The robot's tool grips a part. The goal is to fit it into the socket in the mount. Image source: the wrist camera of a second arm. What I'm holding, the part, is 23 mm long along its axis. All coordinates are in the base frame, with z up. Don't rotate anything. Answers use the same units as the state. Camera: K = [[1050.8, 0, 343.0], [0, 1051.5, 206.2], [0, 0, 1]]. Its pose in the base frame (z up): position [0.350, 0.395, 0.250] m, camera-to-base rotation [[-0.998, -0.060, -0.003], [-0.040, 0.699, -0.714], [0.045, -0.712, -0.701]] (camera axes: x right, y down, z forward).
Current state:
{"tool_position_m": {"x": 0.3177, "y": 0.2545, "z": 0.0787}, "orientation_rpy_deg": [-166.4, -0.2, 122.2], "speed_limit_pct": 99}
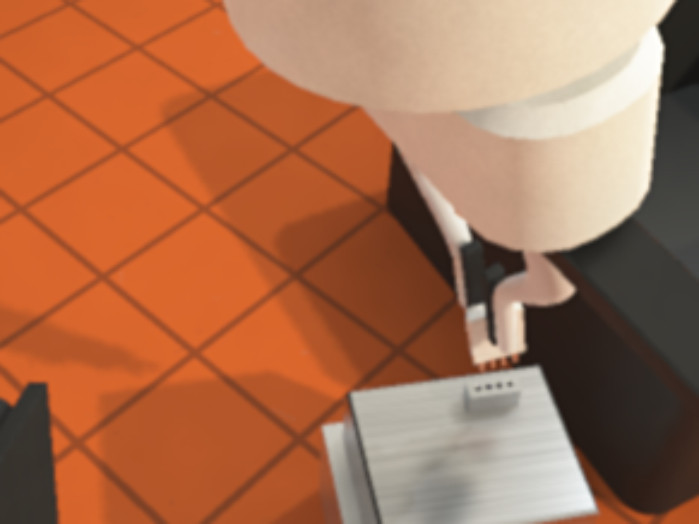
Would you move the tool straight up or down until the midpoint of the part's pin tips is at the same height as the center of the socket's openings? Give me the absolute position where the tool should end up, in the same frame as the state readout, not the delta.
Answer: {"x": 0.3177, "y": 0.2545, "z": 0.0708}
